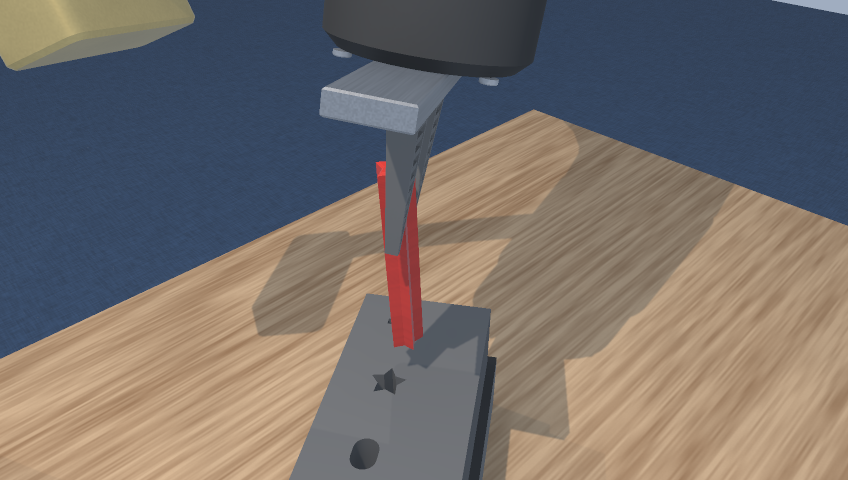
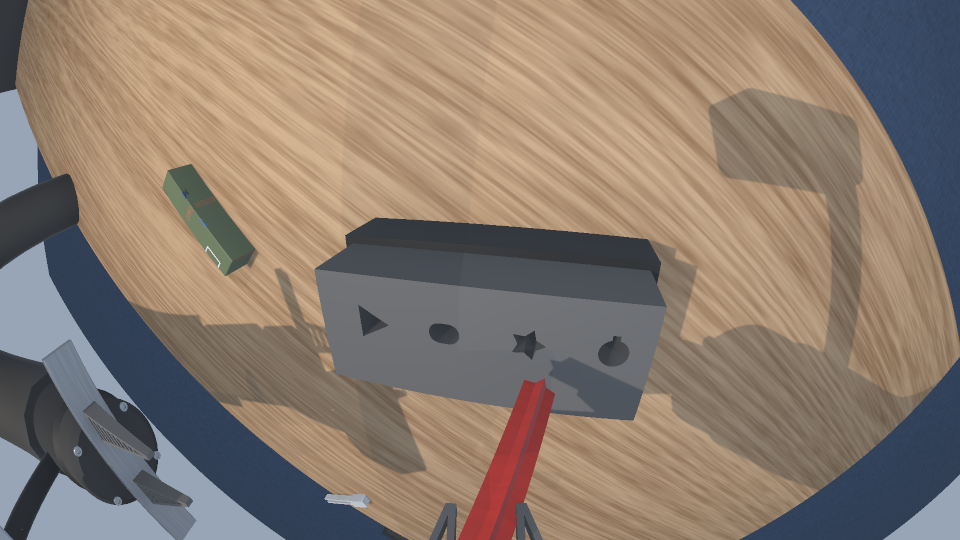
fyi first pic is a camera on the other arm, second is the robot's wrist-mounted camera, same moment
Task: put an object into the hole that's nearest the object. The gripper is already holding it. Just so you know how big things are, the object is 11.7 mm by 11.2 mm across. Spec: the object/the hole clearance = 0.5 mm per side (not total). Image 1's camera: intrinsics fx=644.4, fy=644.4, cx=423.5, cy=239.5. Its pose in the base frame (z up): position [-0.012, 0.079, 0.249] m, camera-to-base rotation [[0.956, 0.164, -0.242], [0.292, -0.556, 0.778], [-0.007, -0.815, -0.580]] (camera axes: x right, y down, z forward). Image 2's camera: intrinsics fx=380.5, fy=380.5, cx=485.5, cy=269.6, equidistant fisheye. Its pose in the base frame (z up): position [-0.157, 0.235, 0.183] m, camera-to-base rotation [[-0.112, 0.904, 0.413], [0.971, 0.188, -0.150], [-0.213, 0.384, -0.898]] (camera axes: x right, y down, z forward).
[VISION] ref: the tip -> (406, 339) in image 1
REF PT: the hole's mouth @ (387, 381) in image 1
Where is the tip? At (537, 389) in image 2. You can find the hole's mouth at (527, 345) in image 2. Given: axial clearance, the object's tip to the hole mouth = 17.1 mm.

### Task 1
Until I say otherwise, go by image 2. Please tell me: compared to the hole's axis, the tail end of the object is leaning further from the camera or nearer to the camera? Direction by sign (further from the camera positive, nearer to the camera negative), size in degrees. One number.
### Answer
0

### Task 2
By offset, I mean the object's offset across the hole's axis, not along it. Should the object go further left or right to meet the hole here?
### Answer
left

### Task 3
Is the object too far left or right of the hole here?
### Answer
right

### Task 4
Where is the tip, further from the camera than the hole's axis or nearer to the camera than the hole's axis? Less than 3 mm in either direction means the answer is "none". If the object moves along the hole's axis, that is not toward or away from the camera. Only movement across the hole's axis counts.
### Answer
further

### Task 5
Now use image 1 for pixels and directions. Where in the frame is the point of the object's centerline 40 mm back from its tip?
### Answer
(400, 259)

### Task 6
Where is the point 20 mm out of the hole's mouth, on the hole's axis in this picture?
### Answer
(385, 343)

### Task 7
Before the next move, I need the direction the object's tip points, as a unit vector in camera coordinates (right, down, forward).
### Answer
[0.03, 0.76, 0.65]

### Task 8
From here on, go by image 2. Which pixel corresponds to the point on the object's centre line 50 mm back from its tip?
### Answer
(496, 508)

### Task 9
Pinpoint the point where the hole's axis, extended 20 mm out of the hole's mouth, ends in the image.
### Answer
(520, 378)

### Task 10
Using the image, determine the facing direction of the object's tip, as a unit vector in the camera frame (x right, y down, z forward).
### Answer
[0.31, -0.37, 0.88]

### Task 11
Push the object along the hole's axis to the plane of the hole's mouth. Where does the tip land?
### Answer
(542, 360)

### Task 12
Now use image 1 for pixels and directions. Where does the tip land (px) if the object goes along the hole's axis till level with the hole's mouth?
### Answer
(407, 371)
